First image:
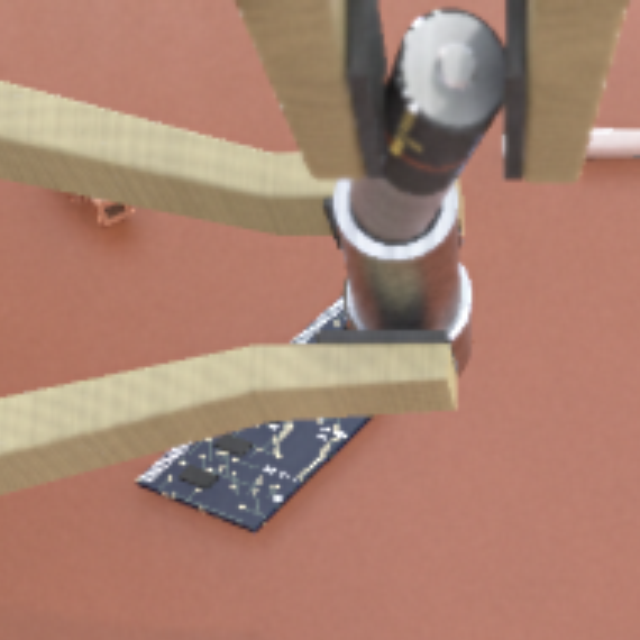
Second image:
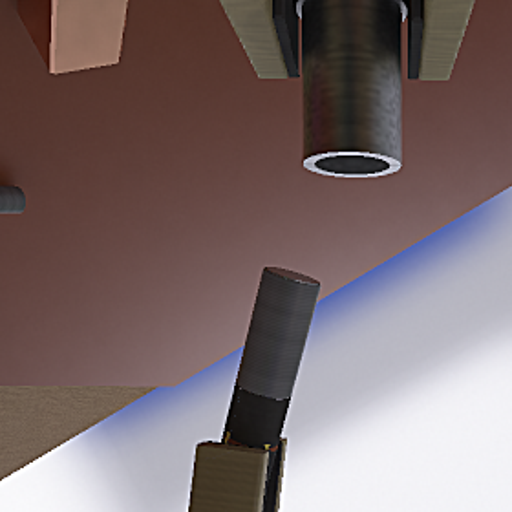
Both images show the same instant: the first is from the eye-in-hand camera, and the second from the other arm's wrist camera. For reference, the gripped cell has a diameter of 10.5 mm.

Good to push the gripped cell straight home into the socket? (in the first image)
No. Swing the gripped cell's tail end 9.1 deg to the left and 18.5 deg further from the camera, pivoting on its tip. Shift the gripped cell 10.7 mm further from the camera. Then push it straight in.
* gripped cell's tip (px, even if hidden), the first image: (393, 196)
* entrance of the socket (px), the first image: (395, 201)
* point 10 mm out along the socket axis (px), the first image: (390, 157)
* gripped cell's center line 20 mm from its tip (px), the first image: (416, 148)
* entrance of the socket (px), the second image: (352, 165)
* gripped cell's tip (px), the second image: (293, 274)
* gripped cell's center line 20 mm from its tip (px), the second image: (265, 380)
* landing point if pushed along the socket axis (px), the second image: (291, 166)
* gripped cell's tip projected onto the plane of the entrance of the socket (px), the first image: (402, 275)
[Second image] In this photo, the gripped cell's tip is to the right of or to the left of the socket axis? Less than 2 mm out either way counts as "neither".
left
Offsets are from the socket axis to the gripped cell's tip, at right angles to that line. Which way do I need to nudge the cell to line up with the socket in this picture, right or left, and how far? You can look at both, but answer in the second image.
Right, 10.4 mm
